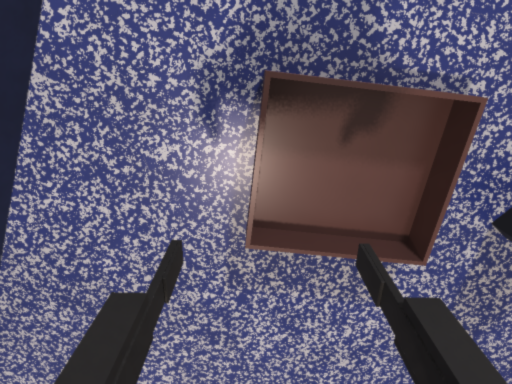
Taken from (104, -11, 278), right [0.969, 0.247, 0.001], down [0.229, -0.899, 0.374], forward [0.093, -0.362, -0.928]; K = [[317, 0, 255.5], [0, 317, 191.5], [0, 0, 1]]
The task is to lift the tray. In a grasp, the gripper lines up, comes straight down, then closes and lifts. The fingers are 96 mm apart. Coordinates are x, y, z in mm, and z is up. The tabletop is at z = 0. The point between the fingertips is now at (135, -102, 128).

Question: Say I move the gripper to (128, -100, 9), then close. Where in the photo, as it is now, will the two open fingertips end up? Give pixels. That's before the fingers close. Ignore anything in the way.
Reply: (203, 173) and (310, 175)

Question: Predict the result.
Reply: It's held firmly, and lifts cleanly.

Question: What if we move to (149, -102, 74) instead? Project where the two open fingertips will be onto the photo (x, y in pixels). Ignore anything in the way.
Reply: (217, 213) and (352, 216)

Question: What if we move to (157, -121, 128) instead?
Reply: (214, 285) and (379, 288)

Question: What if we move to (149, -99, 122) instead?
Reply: (209, 244) and (378, 247)

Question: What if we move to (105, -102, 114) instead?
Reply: (135, 226) and (300, 229)
